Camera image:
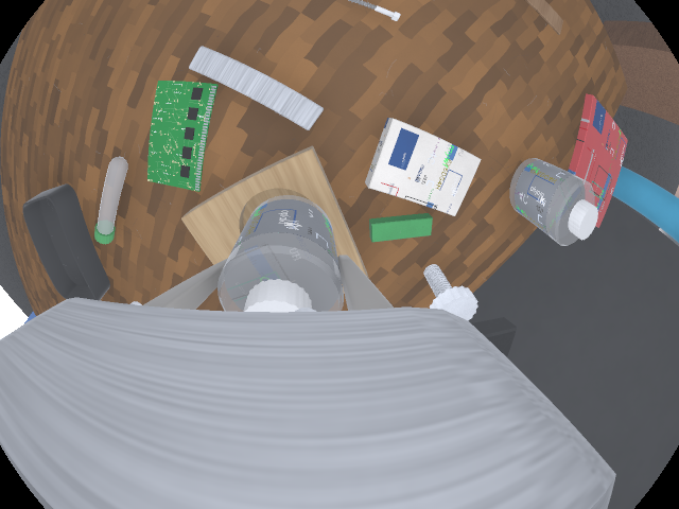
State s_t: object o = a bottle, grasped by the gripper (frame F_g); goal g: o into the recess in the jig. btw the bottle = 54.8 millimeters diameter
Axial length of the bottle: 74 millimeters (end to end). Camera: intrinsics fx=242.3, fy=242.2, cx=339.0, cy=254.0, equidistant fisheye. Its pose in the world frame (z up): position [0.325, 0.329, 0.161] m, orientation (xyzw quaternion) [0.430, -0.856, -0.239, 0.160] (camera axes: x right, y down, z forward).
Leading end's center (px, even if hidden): [289, 235]
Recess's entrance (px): [280, 229]
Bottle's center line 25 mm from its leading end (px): [285, 257]
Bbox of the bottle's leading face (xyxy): [250, 197, 329, 268]
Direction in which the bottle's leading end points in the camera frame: [-0.10, -0.53, 0.84]
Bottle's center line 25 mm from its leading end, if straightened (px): [284, 258]
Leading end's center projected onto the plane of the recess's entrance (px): [291, 227]
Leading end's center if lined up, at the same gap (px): [277, 238]

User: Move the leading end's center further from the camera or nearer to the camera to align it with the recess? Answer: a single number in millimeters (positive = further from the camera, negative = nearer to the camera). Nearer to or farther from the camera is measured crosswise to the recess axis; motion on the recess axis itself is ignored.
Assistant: 4

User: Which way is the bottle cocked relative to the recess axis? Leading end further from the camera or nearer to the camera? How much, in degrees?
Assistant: 1° further

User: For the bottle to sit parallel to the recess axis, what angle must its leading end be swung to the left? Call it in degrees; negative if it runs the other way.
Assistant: -1

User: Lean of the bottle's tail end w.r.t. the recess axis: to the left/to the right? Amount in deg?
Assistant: 1° right

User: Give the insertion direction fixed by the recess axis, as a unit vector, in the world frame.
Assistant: [0.00, 0.00, -1.00]

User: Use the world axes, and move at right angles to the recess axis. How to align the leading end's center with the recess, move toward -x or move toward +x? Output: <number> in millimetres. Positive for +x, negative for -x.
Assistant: 3

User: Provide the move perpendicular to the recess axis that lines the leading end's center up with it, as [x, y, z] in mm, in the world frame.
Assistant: [3.3, 7.0, 0.0]

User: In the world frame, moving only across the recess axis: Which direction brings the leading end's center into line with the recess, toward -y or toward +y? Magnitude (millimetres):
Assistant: 7 mm +y
